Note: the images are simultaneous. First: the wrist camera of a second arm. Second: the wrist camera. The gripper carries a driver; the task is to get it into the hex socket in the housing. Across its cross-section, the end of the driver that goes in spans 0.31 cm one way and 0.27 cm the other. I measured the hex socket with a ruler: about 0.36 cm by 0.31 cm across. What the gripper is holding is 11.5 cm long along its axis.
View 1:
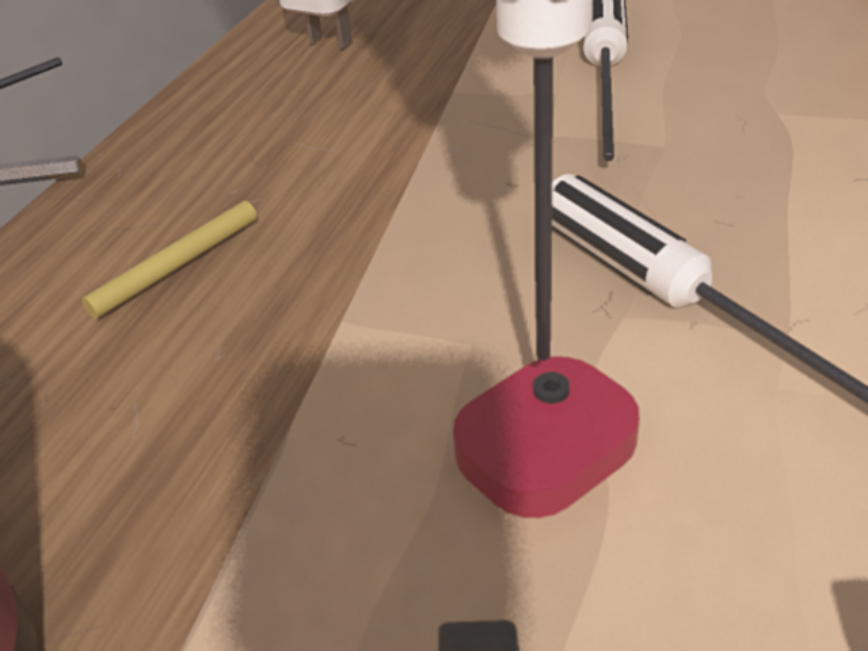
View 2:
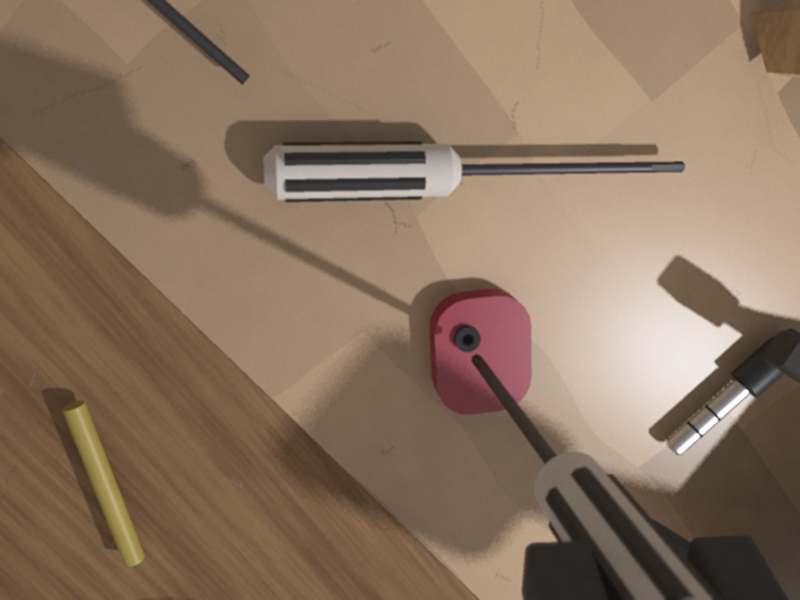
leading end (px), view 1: (543, 356)
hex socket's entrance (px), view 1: (551, 384)
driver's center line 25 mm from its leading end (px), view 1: (543, 254)
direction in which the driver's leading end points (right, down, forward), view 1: [0.07, 0.75, 0.66]
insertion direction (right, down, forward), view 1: [0.07, 0.75, 0.66]
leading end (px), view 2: (476, 358)
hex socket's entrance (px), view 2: (468, 340)
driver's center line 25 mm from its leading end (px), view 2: (503, 395)
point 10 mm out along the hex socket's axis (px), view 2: (477, 352)
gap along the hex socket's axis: 9 mm
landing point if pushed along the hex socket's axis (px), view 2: (467, 347)
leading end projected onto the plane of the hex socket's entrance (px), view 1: (543, 389)

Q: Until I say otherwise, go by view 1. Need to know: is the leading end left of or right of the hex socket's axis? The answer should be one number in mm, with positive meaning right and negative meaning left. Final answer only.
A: -2

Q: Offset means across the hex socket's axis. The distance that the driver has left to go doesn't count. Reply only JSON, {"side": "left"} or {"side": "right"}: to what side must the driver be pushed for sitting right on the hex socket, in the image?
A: {"side": "right"}

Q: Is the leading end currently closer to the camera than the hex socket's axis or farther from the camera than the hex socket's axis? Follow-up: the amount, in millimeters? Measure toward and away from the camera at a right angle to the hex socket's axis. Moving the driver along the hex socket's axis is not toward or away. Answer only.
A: 1 mm closer
